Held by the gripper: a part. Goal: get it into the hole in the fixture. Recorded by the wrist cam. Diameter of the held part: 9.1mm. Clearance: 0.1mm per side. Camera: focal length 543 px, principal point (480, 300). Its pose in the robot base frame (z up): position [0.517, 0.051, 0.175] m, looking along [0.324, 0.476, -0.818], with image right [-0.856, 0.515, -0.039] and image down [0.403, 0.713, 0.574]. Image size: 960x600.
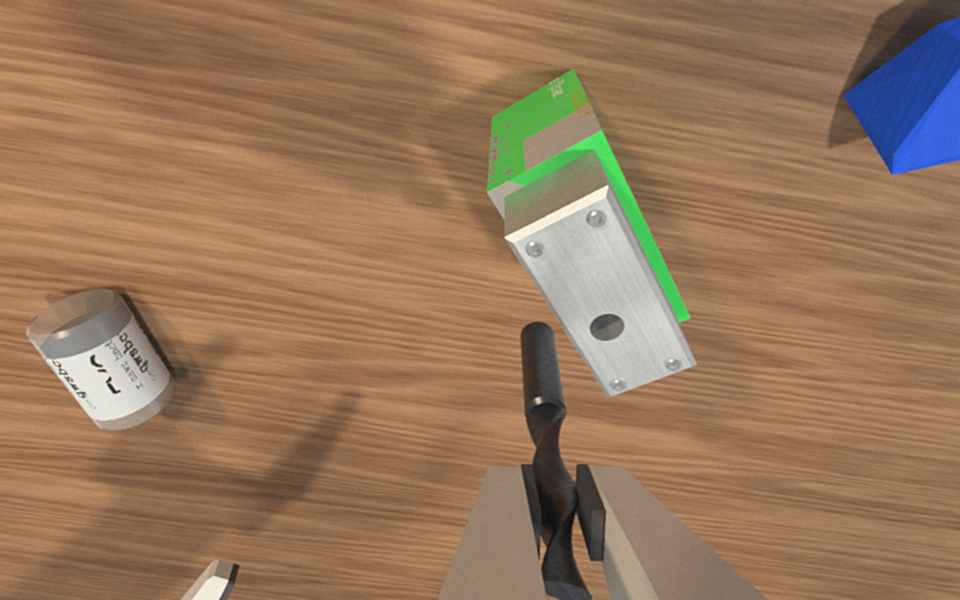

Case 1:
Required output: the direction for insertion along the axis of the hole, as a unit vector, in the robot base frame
[0.00, 0.00, -1.00]
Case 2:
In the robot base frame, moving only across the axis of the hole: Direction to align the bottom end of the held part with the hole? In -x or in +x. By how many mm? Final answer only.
-x, 17 mm
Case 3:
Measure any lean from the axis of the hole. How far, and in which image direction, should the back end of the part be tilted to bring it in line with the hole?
2° to the left
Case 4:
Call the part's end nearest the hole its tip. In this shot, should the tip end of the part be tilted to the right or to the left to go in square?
It should be tilted to the right.
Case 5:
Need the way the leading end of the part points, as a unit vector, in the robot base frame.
[0.06, 0.09, -0.99]
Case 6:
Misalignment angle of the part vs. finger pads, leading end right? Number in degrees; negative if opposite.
2
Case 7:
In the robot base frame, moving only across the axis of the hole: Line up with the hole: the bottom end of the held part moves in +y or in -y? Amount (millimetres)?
+y, 8 mm
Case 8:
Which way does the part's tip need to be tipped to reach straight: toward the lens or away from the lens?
Toward the lens, by 6°.
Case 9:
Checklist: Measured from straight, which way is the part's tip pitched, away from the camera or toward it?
The tip is pitched 6° away from the camera.
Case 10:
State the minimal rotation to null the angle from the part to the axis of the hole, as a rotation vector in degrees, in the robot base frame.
[-5, 4, 0]
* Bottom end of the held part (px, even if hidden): (536, 334)
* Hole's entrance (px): (607, 327)
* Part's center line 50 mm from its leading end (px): (552, 476)
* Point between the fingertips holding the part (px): (553, 485)
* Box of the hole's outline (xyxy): [589, 313, 624, 340]
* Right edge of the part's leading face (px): (550, 332)
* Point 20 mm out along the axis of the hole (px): (619, 379)
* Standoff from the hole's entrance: 2 mm
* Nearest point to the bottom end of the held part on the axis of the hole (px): (607, 331)
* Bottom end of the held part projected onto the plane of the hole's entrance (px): (536, 330)
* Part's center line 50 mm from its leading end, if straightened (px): (548, 496)
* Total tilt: 6°
